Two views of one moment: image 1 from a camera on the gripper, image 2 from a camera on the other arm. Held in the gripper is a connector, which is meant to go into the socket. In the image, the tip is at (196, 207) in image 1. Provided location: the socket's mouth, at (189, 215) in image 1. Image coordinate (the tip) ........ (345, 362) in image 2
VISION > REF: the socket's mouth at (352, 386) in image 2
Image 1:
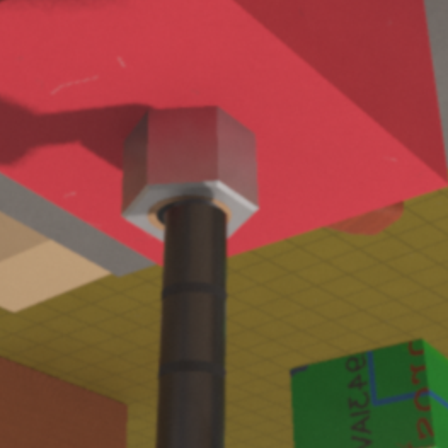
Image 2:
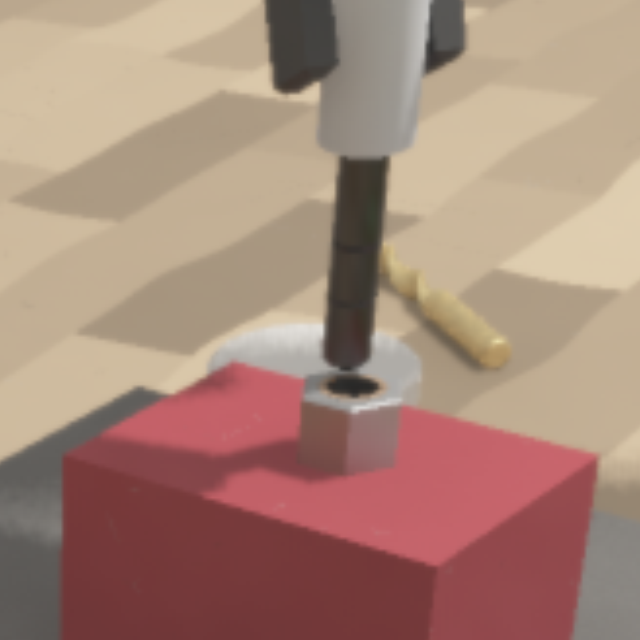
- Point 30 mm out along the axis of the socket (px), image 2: (373, 155)
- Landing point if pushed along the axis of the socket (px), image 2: (344, 373)
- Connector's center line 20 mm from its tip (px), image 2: (358, 216)
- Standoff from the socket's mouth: 2 mm
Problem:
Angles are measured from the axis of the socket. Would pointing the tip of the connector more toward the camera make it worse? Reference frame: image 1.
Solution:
Yes
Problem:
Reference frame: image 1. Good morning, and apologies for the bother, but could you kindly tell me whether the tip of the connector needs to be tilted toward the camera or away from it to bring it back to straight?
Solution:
Away
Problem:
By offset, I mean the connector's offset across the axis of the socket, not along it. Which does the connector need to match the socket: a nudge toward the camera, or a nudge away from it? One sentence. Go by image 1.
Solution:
It needs a nudge away from the camera.
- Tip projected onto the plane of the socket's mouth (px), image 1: (196, 194)
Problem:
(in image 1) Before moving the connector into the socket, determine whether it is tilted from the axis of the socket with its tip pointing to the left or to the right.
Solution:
Right
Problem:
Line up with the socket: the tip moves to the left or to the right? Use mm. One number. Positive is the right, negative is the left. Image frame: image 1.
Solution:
-1
